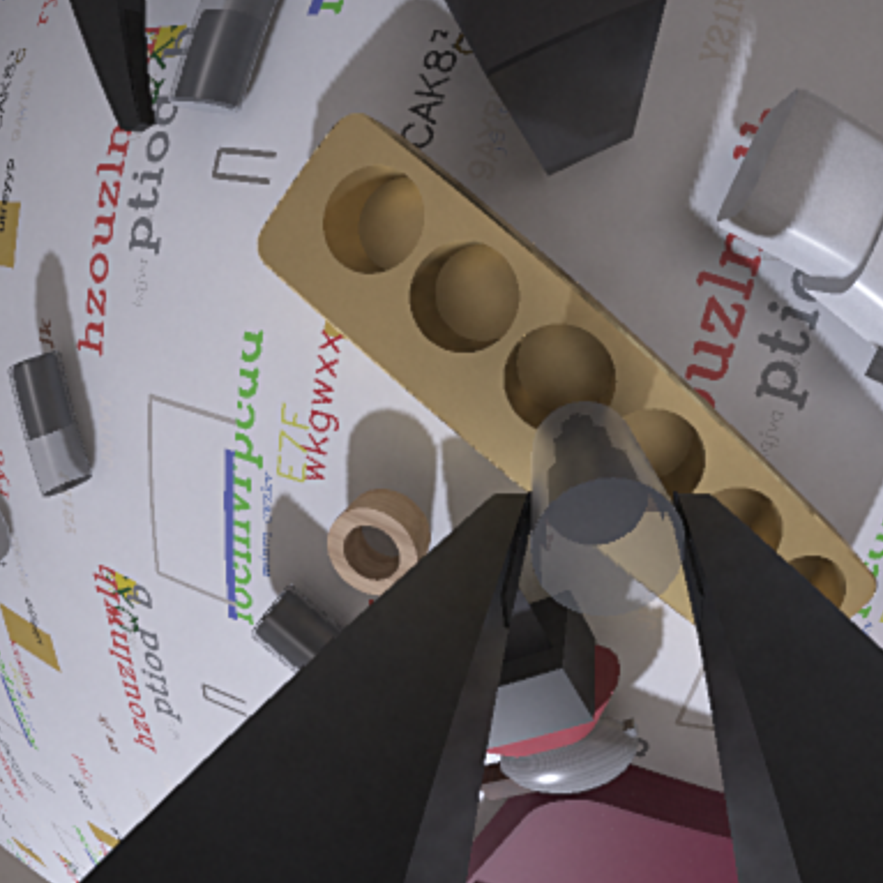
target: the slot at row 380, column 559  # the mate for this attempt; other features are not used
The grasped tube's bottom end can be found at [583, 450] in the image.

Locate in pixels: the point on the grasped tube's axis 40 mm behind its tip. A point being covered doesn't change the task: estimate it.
[603, 528]
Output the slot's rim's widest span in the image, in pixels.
113 px
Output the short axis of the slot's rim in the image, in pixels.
110 px
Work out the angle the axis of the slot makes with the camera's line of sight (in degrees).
12°
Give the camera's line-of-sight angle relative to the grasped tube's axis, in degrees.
18°
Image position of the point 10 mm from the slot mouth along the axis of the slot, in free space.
[555, 389]
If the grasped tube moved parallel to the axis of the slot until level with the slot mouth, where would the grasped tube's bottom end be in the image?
[584, 442]
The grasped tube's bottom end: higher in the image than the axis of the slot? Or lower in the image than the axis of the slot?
Lower
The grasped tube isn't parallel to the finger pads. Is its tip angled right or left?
Left
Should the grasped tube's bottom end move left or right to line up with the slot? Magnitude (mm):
Left, 5.4 mm
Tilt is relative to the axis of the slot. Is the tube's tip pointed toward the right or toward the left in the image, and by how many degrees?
Toward the left, 6°
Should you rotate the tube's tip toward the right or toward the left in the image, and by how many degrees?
Toward the right, 6°
